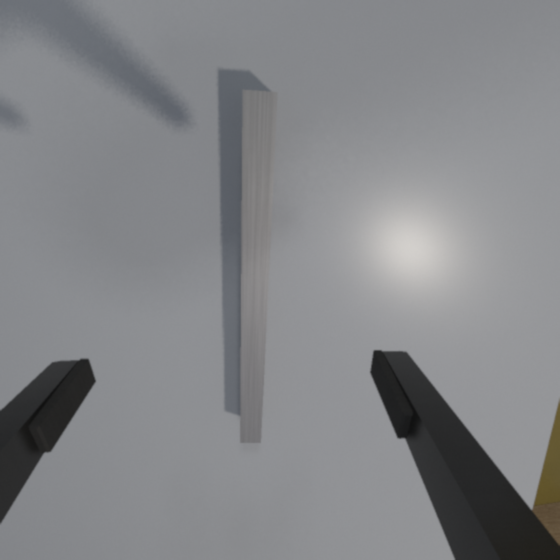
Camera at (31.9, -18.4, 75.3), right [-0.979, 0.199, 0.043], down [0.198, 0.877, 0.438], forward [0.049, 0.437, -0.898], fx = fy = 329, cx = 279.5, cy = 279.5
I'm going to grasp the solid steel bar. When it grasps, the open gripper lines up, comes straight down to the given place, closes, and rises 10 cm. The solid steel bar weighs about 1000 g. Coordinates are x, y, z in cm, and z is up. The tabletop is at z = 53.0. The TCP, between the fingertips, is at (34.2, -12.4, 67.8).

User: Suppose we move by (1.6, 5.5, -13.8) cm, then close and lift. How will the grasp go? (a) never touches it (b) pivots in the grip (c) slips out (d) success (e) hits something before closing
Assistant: d
